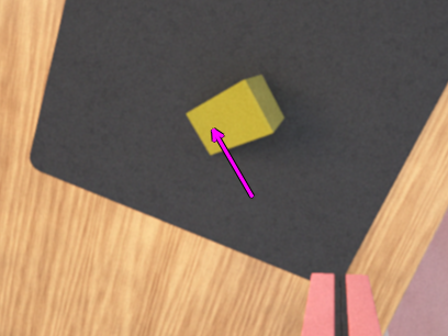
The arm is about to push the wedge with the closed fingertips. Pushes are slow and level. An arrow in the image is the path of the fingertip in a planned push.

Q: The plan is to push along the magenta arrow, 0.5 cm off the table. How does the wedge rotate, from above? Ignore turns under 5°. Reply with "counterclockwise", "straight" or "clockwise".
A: clockwise
